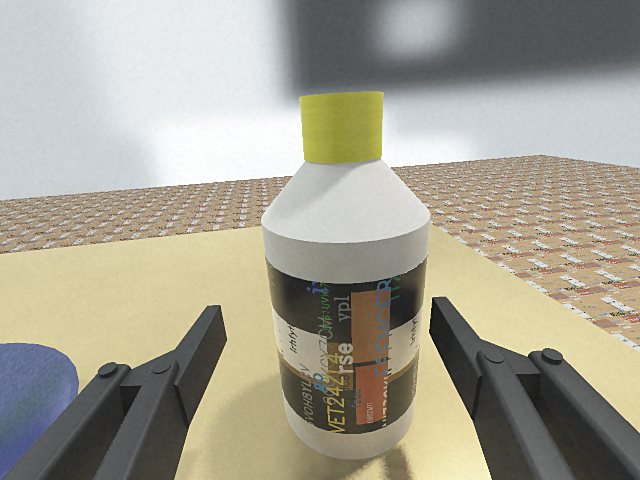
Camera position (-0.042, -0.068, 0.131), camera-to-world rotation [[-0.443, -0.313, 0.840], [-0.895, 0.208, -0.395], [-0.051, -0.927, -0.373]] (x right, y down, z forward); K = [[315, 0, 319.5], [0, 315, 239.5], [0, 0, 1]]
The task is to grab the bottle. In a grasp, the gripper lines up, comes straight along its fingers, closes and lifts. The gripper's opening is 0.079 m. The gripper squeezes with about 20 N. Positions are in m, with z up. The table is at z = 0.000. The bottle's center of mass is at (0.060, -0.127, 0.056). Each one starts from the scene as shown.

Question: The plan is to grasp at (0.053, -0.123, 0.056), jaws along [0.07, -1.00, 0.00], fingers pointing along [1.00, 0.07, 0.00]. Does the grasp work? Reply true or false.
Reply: true

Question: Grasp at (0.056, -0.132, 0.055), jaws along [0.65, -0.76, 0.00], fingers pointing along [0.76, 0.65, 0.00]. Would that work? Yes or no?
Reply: Yes

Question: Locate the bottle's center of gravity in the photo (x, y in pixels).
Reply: (345, 298)
